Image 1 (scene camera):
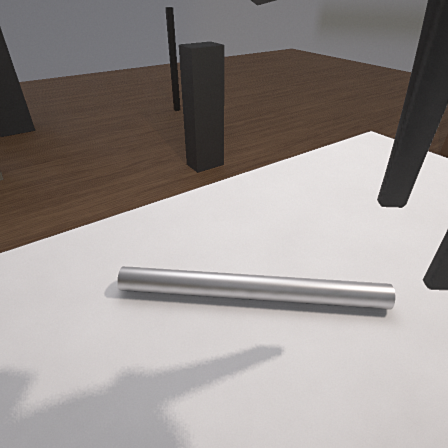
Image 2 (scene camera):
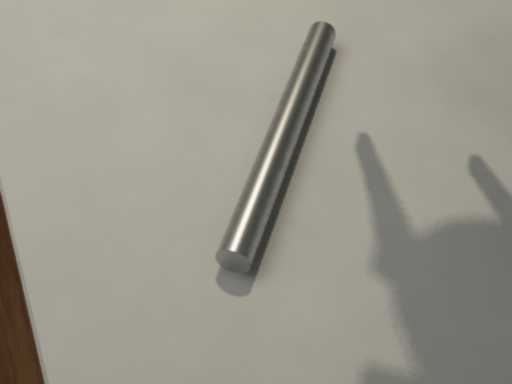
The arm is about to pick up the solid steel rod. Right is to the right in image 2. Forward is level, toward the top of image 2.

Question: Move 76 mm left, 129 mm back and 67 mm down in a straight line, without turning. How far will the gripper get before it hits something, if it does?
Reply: All the way
